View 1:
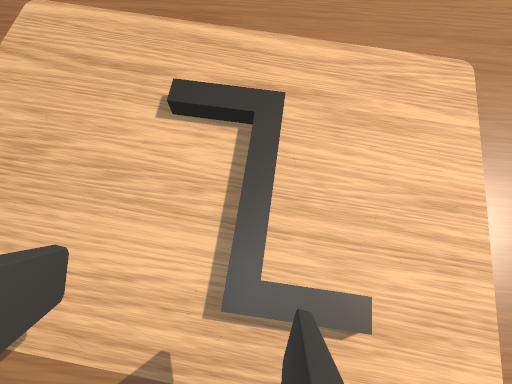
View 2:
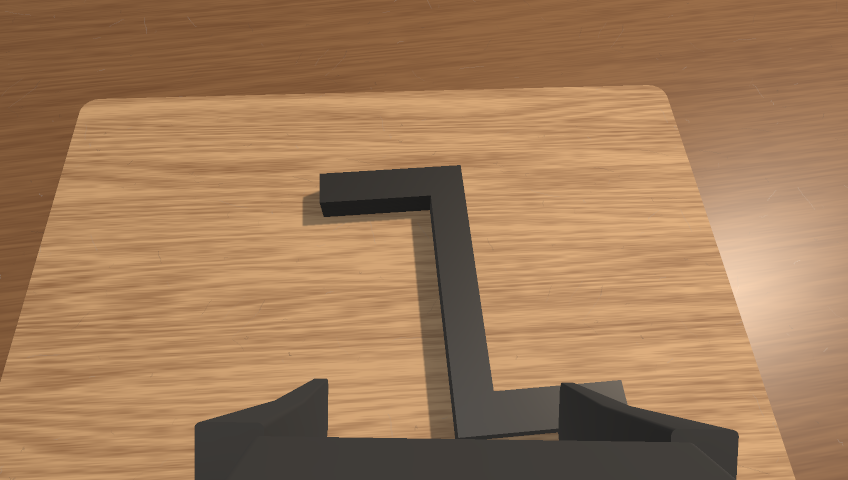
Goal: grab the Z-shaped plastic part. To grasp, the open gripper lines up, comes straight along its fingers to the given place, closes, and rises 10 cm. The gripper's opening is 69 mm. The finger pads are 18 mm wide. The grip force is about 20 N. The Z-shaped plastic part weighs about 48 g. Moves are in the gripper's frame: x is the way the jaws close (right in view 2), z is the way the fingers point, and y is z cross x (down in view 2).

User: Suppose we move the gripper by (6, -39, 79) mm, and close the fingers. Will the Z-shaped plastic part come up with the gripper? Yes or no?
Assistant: No

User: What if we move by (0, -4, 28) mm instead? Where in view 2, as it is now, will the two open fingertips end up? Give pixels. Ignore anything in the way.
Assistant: (341, 367) and (538, 370)

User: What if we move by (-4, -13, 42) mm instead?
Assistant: (336, 332) and (519, 336)
